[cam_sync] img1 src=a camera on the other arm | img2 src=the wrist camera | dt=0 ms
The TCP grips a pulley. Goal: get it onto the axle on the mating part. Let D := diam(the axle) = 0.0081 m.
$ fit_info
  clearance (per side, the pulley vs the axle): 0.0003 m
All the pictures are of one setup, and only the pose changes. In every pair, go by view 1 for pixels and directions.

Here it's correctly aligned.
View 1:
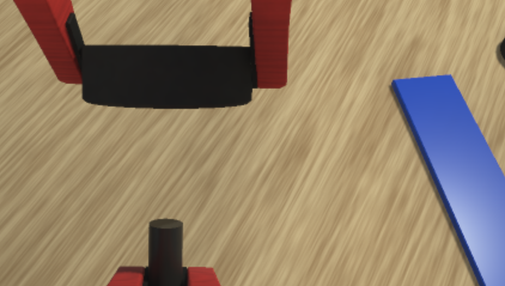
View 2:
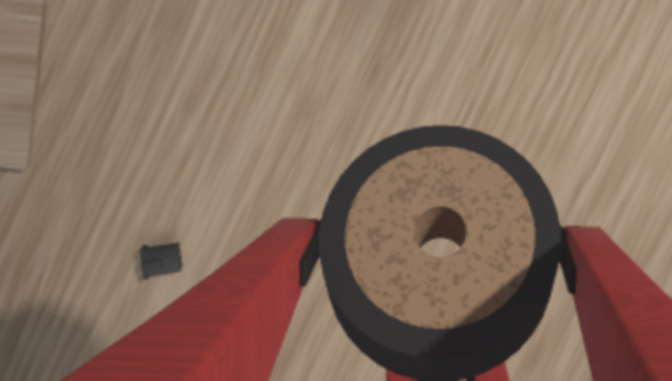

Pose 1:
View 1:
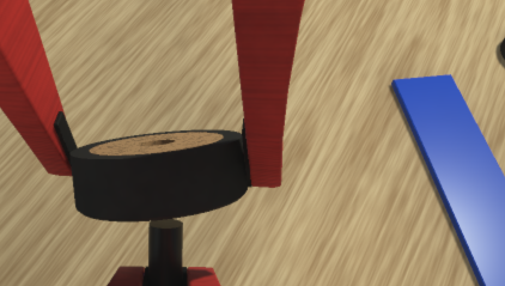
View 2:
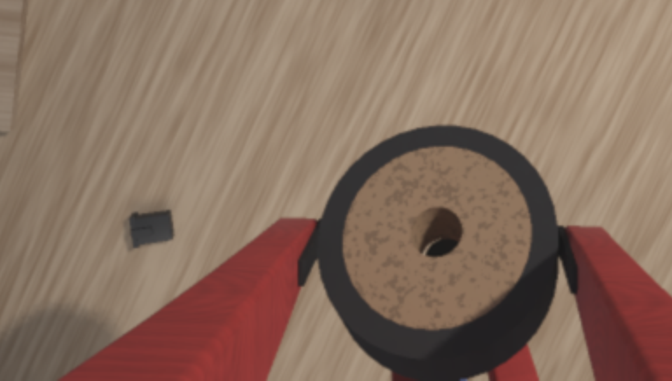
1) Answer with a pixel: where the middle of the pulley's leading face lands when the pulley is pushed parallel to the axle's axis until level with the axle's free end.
(162, 227)
